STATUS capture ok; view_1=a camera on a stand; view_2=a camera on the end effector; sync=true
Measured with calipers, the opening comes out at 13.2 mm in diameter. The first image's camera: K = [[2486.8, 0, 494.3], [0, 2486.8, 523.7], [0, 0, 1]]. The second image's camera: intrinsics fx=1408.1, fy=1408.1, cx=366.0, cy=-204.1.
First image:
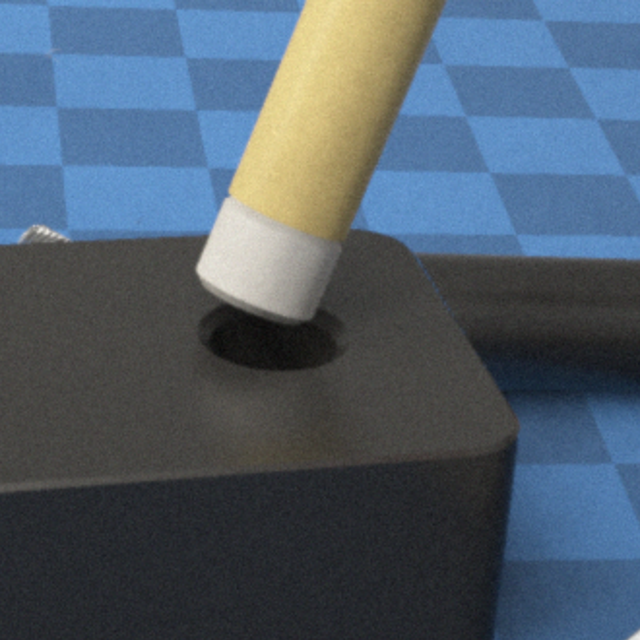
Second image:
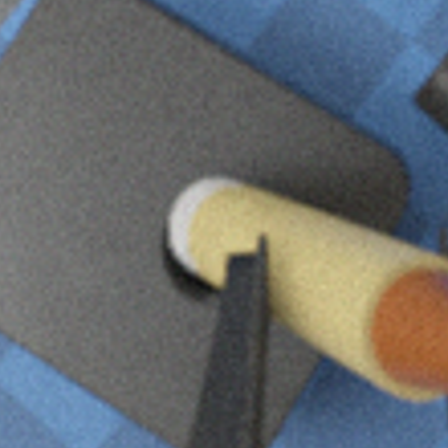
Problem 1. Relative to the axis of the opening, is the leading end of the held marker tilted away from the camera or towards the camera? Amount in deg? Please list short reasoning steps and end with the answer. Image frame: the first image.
If it were straight, the held marker would be seen about 63° from end-on
It's seen about 79° from end-on
Its tail end leans 79 - 63 = 16° away from the camera, so its leading end points towards the camera
Answer: Towards, 16 degrees
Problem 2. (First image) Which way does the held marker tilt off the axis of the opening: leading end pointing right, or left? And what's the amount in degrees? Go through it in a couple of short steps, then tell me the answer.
Leading end at [251, 301]
30 mm back along its center line: [365, 28]
If it were straight, that would be at [266, 23]
The difference has a component of 100.0 px right
At about 10.25 px/mm, that's 100.0 / 10.25 = 9.8 mm
Its tail end leans asin(9.8 / 30) = 19° that way, so its leading end points left
Answer: Left, 19 degrees
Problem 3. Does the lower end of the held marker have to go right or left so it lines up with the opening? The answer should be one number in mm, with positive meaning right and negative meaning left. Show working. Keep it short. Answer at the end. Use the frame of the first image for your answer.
Leading end at [251, 301], opening at [274, 333]
Gap along the axis ≈ 2.4 mm
Pushed straight in, it lands at [249, 322]
Its miss has a component of 24.8 px left
Scale that way ≈ 9.79 px/mm
Offset = 24.8 / 9.79 = 2.5 mm
Answer: 2.5
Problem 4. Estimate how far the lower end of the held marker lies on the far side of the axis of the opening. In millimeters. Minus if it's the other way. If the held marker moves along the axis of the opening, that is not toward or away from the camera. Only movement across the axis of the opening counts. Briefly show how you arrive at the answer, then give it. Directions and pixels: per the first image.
Leading end at [251, 301], opening at [274, 333]
Gap along the axis ≈ 2.4 mm
Pushed straight in, it lands at [249, 322]
Its miss has a component of 9.8 px away from the camera
Scale that way ≈ 4.57 px/mm
Offset = 9.8 / 4.57 = 2.1 mm
Answer: 2.1
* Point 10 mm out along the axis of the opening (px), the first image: [279, 245]
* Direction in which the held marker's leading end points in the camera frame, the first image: [-0.40, 0.89, 0.23]
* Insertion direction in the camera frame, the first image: [-0.10, 0.84, 0.53]
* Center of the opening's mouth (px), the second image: [217, 247]
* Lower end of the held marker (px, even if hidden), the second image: [213, 224]
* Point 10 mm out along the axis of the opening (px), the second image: [206, 255]
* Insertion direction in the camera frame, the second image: [0.04, 0.21, 0.98]
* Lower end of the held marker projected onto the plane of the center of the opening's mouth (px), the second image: [216, 223]
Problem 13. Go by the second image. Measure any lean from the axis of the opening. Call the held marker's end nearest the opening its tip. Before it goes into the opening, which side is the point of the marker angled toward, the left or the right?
It's angled toward the left.
